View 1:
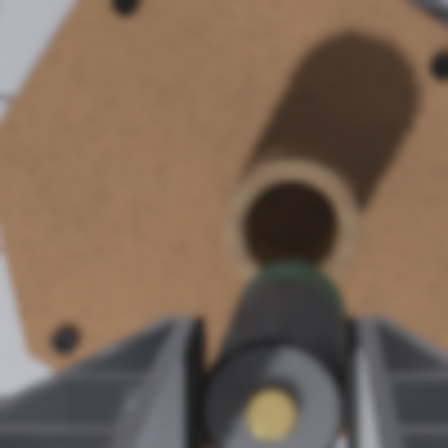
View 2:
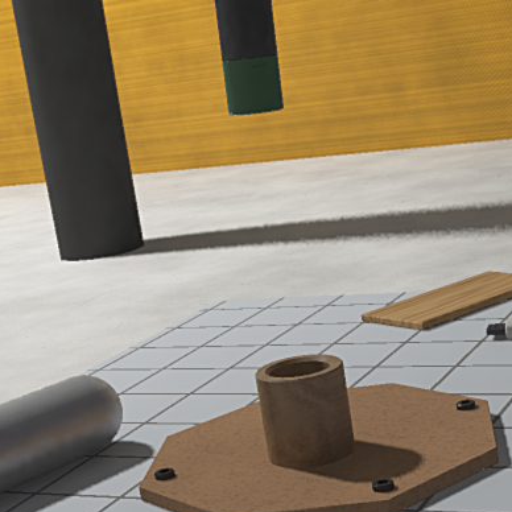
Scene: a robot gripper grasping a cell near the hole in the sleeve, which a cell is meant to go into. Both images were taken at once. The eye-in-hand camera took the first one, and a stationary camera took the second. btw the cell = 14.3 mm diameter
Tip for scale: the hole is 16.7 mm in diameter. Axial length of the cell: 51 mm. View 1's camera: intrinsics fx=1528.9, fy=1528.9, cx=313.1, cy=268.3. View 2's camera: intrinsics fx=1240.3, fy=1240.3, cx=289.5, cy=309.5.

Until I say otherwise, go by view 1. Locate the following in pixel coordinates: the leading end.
(291, 315)
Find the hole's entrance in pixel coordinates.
(292, 227)
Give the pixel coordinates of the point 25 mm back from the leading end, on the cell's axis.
(283, 356)
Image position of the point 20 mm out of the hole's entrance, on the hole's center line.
(290, 247)
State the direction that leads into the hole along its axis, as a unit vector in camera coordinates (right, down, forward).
[0.00, -0.18, 0.98]
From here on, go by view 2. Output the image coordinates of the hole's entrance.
(298, 366)
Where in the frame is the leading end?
(256, 112)
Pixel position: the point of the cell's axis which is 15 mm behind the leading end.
(249, 53)
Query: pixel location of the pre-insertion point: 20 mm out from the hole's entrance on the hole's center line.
(287, 295)
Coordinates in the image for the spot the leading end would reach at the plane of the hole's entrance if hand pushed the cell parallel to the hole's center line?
(295, 368)
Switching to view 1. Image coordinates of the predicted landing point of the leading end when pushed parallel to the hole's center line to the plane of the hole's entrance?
(297, 231)
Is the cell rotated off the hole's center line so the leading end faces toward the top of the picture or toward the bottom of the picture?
down
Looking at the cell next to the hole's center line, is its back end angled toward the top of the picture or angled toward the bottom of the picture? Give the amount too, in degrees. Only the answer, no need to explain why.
2° up
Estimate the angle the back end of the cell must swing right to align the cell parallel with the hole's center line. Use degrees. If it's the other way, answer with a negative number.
1
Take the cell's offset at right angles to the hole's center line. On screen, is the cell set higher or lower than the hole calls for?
lower
